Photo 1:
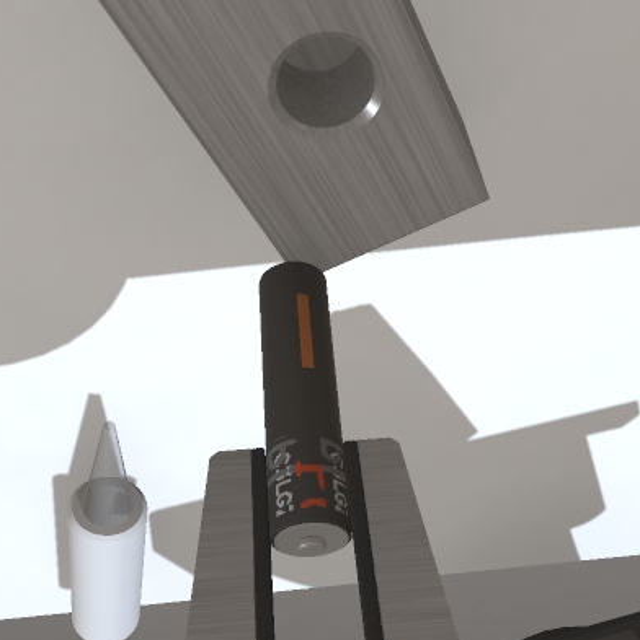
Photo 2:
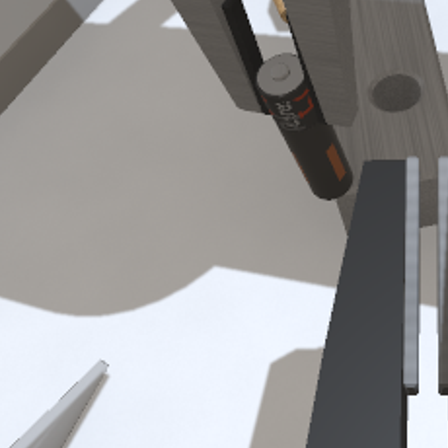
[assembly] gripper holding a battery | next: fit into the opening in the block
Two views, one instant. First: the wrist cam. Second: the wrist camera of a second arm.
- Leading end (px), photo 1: x=292, y=282
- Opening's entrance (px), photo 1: x=326, y=88
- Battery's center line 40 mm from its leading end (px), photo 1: x=309, y=512
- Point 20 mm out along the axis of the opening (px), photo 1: x=340, y=178
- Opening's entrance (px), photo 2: x=396, y=89
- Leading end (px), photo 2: x=331, y=180
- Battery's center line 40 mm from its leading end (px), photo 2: x=286, y=85
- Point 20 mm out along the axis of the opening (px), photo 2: x=386, y=36
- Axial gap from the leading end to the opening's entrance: 1.6 mm
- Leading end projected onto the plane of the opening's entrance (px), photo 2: x=333, y=184
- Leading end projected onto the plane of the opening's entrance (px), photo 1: x=291, y=276
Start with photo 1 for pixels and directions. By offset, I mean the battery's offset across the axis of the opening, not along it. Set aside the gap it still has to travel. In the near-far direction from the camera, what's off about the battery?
It's too far from the camera.
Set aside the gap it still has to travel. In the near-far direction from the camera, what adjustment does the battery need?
Move it nearer the camera.
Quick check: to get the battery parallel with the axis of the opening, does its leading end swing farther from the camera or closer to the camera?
Farther
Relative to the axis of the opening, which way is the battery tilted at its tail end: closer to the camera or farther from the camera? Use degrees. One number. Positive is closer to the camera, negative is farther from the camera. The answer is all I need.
-6
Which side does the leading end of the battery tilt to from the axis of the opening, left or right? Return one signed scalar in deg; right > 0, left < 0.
1
